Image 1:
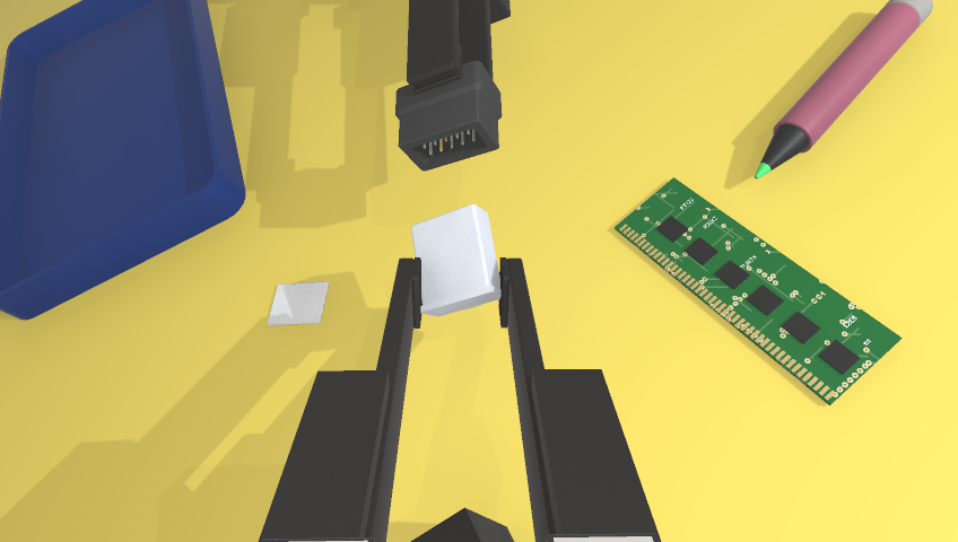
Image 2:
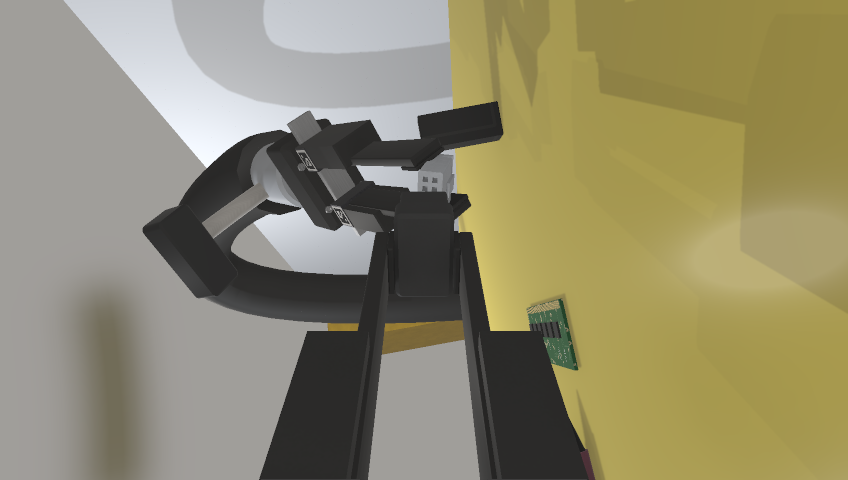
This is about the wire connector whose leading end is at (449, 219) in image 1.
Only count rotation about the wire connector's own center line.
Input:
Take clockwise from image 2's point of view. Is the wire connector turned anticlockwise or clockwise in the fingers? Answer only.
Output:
Clockwise
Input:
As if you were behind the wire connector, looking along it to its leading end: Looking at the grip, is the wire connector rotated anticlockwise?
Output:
Yes
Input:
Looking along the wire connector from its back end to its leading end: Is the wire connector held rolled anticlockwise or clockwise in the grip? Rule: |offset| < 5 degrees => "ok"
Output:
Anticlockwise
